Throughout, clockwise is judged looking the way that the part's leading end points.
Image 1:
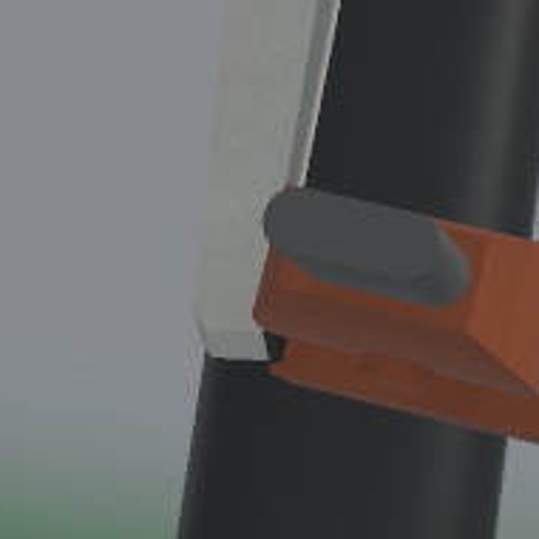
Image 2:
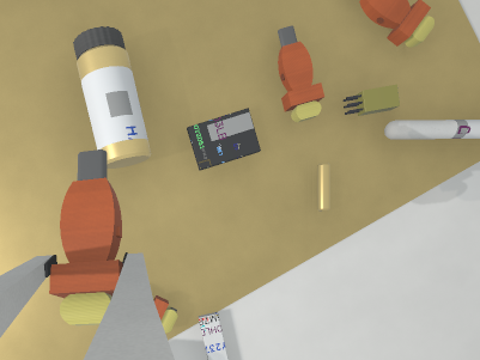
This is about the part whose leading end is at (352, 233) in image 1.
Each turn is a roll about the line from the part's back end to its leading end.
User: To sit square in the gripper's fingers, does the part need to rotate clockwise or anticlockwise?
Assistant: clockwise
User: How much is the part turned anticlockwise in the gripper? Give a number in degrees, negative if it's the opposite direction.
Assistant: 10
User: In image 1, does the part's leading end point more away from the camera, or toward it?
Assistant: toward
